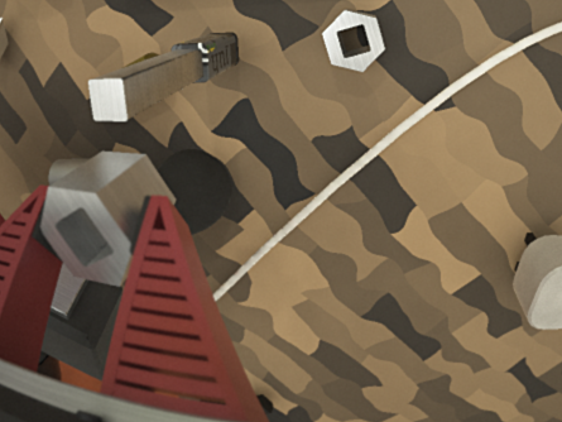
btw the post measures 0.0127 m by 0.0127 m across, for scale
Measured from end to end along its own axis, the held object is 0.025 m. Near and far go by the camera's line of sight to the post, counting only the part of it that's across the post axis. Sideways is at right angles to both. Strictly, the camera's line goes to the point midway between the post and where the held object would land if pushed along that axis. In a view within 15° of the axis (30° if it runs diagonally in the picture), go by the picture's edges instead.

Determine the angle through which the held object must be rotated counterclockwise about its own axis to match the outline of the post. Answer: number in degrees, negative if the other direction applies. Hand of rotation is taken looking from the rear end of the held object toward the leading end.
-29
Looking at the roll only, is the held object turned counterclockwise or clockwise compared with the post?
counterclockwise
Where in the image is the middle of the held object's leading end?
(131, 194)
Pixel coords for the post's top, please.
(107, 100)
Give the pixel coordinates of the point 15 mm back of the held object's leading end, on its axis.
(104, 218)
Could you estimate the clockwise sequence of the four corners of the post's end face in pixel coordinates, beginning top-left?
(88, 79), (122, 78), (127, 121), (94, 120)
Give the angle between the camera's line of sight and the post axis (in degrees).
36°
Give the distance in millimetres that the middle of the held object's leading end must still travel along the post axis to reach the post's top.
11.1 mm
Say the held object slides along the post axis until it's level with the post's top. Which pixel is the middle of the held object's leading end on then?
(148, 179)
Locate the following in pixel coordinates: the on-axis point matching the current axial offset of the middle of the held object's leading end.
(87, 109)
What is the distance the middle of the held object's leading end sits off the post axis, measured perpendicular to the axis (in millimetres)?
26.7 mm
